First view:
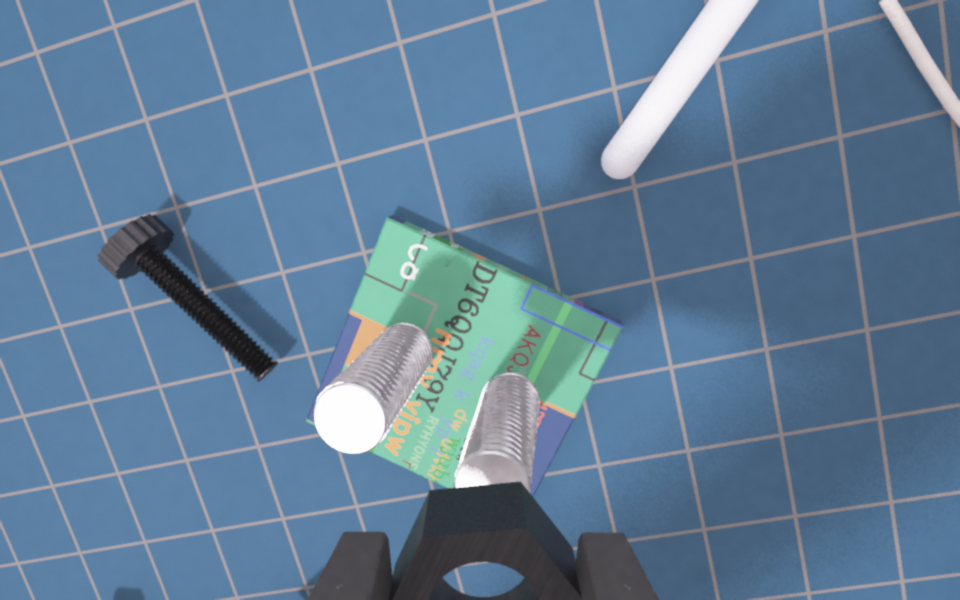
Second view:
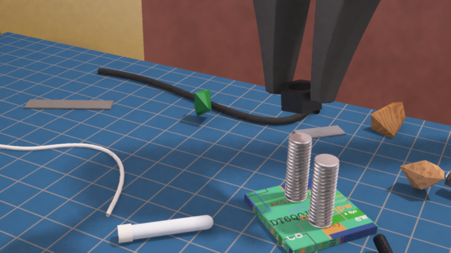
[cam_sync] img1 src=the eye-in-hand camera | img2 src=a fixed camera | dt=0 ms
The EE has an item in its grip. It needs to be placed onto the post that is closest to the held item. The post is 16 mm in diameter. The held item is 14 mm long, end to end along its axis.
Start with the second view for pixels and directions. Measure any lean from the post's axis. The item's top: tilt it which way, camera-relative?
Toward the camera.

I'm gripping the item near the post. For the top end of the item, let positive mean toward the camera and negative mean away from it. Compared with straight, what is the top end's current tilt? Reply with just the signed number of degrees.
-3.6

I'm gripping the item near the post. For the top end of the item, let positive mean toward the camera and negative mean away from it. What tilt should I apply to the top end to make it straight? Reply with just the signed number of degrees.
3.6

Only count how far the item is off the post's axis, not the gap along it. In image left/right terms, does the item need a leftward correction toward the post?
No

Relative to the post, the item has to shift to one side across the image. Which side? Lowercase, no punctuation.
right

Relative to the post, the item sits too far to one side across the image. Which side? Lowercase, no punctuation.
left

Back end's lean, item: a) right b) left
b
